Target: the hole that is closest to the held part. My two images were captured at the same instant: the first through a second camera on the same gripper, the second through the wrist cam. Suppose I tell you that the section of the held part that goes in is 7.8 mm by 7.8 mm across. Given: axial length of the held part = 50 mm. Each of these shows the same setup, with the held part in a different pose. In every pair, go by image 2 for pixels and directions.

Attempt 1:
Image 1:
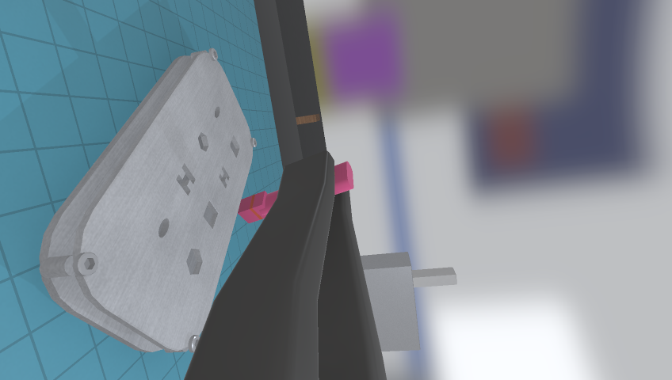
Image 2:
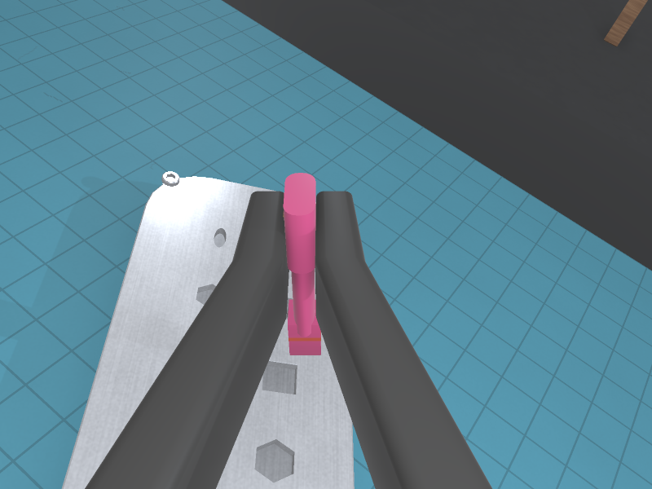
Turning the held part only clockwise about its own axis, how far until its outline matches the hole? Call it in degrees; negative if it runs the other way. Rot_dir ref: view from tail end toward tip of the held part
0
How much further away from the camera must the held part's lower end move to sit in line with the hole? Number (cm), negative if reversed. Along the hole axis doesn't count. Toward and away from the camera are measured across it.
-0.39
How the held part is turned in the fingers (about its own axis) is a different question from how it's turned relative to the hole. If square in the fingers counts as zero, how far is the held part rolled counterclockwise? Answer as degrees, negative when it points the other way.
0

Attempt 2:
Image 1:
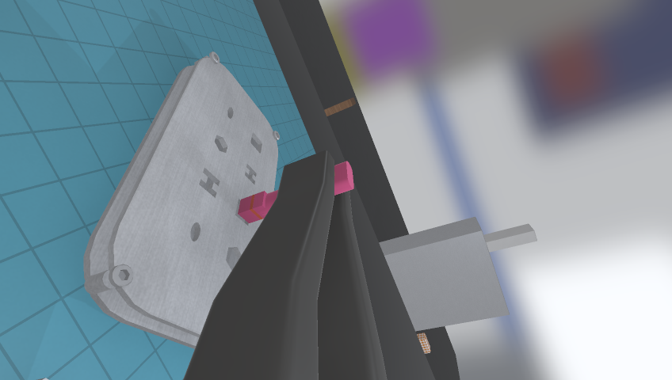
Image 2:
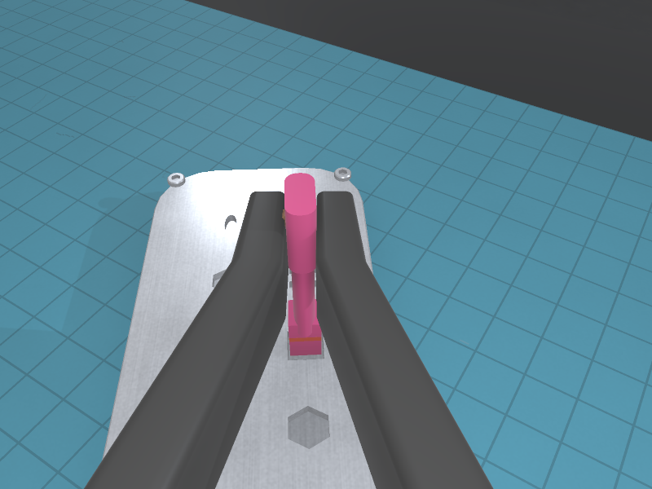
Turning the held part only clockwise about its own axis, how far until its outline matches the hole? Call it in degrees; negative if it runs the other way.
0
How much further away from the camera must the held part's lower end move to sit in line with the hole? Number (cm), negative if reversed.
-0.02
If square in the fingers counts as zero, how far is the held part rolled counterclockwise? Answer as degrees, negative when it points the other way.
+3
